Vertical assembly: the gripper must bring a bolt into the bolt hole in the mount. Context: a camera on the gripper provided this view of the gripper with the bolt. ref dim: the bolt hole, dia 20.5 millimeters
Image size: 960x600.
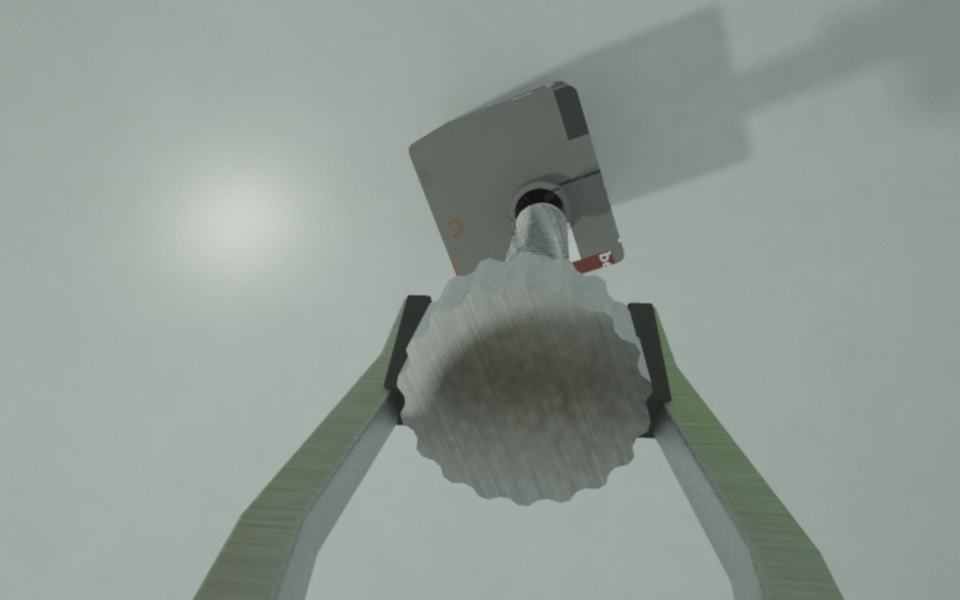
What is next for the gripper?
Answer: Tilt the bolt's tail end 2 degrees right, pivoting on its tip. Move the bolt 0.6 mm left and 1.2 mm up in the image. Then guide it straight in.
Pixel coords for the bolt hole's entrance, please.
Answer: [539, 213]
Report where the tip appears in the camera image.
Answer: [541, 227]
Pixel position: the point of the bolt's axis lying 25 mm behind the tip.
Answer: [539, 247]
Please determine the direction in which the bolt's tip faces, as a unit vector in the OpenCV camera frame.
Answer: [0.12, -0.37, 0.92]
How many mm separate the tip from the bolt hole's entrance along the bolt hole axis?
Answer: Can't tell exactly from nearly end-on: roughly 0 to 23 mm. A look from the side would settle it.
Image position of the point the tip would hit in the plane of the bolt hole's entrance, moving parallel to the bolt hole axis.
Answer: [541, 216]
